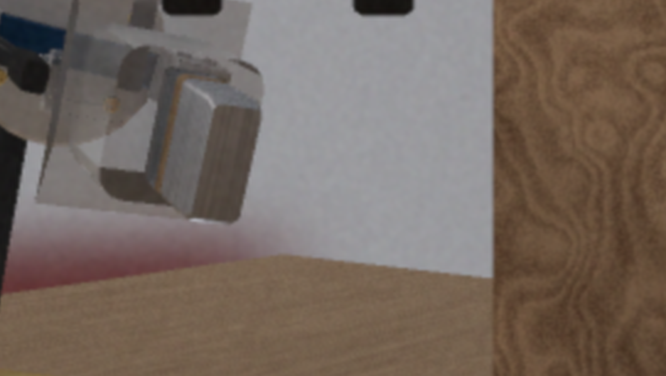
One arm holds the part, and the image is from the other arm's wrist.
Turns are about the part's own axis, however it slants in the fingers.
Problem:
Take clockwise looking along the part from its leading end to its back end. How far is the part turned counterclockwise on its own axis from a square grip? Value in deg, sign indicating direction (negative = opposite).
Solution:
5
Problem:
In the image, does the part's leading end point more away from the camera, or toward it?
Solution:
toward
